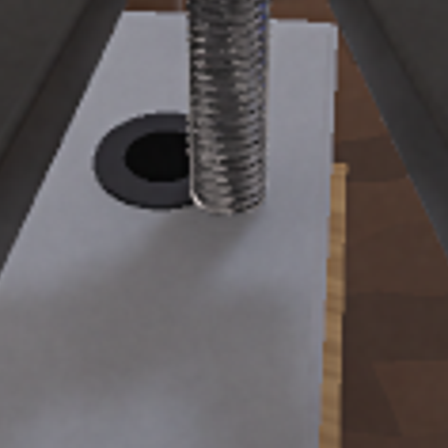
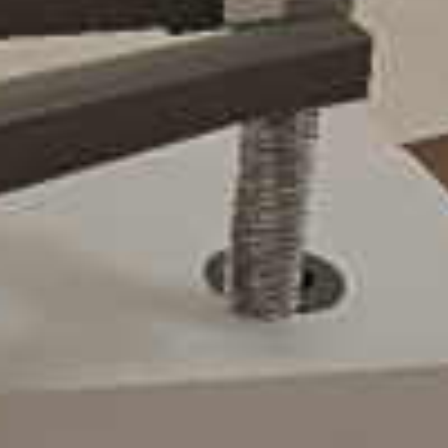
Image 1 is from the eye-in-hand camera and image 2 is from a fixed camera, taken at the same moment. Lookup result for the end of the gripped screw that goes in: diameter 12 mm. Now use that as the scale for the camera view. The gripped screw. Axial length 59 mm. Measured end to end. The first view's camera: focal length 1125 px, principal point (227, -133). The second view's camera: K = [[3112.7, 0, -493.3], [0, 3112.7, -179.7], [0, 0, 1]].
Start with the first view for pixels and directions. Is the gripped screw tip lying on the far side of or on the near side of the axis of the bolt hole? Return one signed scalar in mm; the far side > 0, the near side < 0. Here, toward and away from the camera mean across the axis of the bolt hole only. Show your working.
The first view: tip at (228, 191), bolt hole at (164, 155)
The second view: tip at (259, 309), bolt hole at (275, 275)
Let g be the gap along the axis, d the offset away from the first view's camera, and s the offset to the right in the first view
s ≈ 9.9 mm
In the first view it looks -5.7 mm out along the axis: 0.77 g + 0.64 d - 0.02 s = -5.7
In the second view it looks -1.8 mm across the axis (right is positive): 0.83 d + 0.55 s = -1.8
Solving: g = 0.1 mm, d = -8.7 mm
Answer: -8.7
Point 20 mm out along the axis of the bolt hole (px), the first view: (160, 50)
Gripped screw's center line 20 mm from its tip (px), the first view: (228, 82)
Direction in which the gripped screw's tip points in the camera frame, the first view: [0.00, 0.90, 0.43]
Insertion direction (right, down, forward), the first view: [0.00, 0.90, 0.43]
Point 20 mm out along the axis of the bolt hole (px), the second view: (287, 162)
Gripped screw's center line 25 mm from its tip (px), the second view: (274, 165)
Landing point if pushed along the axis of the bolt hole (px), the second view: (258, 310)
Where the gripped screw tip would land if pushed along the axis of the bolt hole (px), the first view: (228, 192)
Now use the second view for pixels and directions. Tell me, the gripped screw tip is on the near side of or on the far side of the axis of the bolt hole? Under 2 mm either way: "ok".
Near side
